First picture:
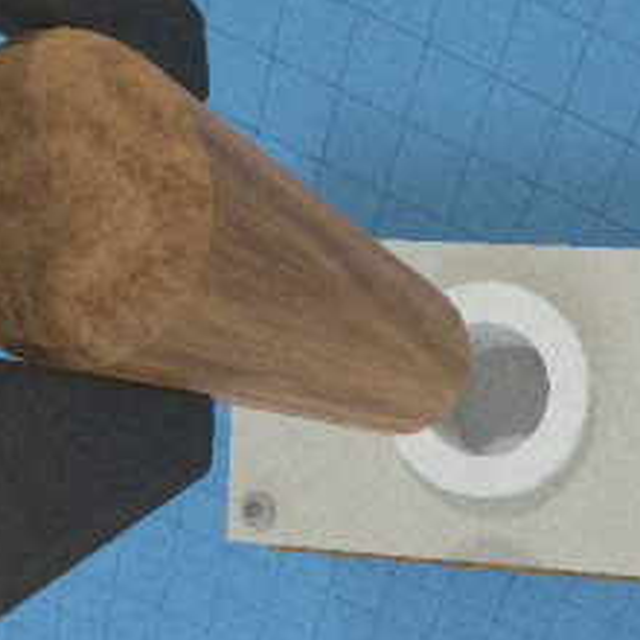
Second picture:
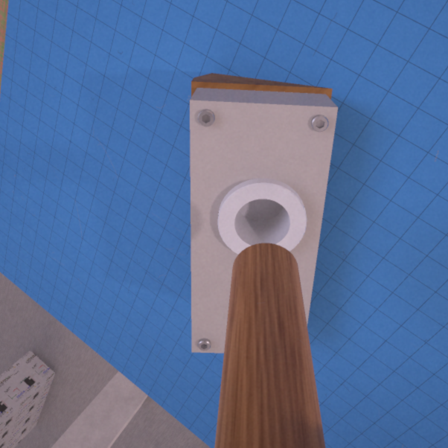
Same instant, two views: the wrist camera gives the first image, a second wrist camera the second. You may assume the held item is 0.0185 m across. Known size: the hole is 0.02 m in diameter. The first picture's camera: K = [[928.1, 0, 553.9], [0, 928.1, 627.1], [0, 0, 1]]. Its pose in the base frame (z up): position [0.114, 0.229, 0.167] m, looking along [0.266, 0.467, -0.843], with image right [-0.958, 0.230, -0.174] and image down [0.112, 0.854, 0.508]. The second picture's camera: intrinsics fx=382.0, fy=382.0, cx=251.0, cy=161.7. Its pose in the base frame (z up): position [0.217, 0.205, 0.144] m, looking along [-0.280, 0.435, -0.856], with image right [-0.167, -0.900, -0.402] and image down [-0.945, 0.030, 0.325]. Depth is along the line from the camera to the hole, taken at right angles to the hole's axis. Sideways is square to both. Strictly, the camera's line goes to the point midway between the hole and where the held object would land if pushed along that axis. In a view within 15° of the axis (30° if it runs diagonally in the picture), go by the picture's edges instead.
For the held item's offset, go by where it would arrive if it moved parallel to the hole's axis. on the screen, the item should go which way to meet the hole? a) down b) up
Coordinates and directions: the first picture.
b

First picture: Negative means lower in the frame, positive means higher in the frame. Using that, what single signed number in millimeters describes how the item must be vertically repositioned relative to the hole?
+2.0 mm

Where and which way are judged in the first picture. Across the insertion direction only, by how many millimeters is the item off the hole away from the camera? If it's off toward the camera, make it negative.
+2.8 mm

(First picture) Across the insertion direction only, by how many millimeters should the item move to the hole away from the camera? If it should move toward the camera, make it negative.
-2.8 mm

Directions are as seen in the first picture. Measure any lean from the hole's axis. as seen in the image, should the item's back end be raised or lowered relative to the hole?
it should be raised.

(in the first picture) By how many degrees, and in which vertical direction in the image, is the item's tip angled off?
2° up
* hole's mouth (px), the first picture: (483, 390)
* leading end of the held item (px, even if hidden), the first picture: (398, 357)
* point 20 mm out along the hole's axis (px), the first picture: (448, 367)
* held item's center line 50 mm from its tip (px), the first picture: (159, 248)
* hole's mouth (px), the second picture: (262, 223)
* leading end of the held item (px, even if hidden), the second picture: (265, 268)
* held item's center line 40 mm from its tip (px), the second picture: (268, 404)
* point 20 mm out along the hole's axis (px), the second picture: (264, 257)
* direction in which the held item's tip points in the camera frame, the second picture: [0.02, -0.38, 0.93]
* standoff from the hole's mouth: 29.6 mm
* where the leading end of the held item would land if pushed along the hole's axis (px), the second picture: (261, 215)
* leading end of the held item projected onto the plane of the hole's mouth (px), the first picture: (461, 392)
